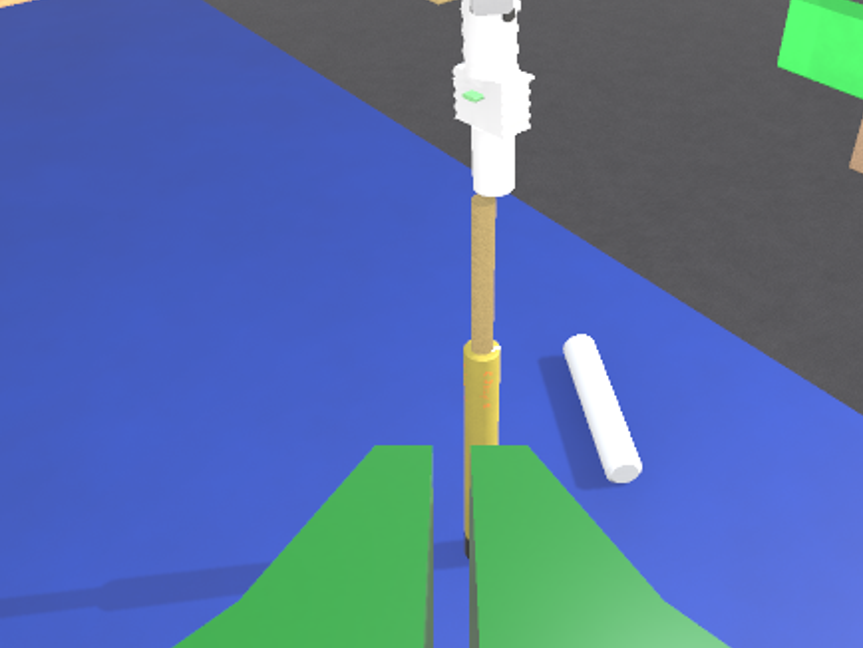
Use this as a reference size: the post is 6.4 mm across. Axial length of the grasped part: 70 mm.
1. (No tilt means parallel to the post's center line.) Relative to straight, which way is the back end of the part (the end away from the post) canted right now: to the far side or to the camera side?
Far side
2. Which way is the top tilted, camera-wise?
Away from the camera.
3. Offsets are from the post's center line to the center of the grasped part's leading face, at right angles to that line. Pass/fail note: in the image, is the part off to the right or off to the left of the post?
Off to the right
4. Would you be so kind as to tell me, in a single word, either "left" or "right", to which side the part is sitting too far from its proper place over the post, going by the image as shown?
right
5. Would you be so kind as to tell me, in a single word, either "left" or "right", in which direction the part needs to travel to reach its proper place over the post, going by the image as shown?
left
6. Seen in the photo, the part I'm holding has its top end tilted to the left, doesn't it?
Yes
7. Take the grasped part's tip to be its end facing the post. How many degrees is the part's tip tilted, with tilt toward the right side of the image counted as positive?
2°
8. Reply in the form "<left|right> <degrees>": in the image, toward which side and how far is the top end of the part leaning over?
left 2
